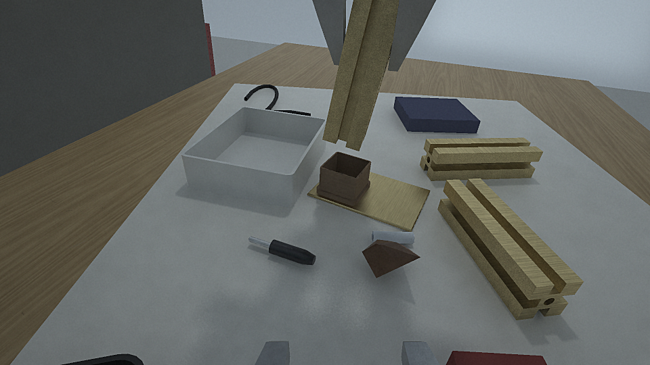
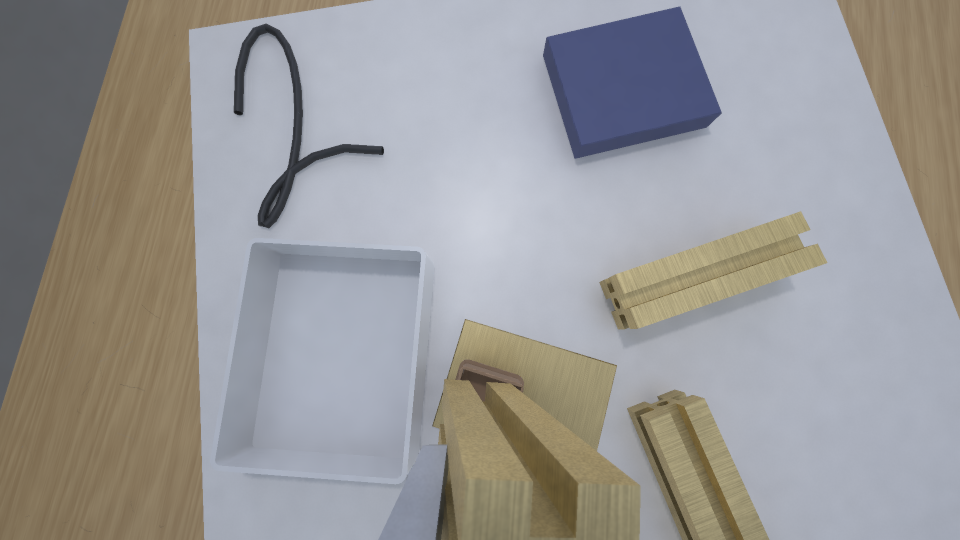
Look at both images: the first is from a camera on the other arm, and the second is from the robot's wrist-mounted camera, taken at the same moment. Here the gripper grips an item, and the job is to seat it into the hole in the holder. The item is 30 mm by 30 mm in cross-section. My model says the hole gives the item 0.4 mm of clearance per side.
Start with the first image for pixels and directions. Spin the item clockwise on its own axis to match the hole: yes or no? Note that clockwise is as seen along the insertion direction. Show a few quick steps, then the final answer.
Across its leading end, its midline runs from [327, 131] to [362, 142]
Matched to the hole, that would run from [328, 130] to [361, 144]
So it's rolled about 12° counterclockwise
Answer: yes
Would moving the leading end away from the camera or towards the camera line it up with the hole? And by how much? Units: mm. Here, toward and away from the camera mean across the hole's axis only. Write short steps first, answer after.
Leading end at [344, 137], hole at [346, 164]
Gap along the axis ≈ 24.2 mm
Pushed straight in, it lands at [342, 162]
Its miss has a component of 0.9 px away from the camera
Scale that way ≈ 0.59 px/mm
Offset = 0.9 / 0.59 = 1.5 mm
Answer: 1.5 mm towards
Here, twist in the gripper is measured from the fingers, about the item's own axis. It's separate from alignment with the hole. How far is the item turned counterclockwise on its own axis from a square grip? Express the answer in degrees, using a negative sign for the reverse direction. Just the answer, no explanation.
-5
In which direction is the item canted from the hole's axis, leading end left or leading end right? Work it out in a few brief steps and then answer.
Leading end at [344, 137]
50 mm back along its center line: [360, 77]
If it were straight, that would be at [350, 74]
The difference has a component of 10.1 px right
At about 1.38 px/mm, that's 10.1 / 1.38 = 7.3 mm
Its rear end leans asin(7.3 / 50) = 8° that way, so its leading end points left
Answer: left
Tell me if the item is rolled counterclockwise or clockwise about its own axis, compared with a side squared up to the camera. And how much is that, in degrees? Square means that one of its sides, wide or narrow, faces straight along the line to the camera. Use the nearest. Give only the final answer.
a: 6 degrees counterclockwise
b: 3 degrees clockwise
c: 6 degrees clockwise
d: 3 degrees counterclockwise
c
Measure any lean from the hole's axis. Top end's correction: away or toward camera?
away
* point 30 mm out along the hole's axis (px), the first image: [349, 131]
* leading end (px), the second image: [474, 416]
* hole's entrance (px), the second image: [483, 408]
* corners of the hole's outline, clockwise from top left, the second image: [463, 369], [521, 387], [504, 449], [445, 429]
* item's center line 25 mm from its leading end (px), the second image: [482, 433]
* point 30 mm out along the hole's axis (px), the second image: [482, 422]
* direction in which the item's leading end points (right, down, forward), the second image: [-0.13, 0.14, 0.98]
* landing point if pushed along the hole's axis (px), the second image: [476, 406]
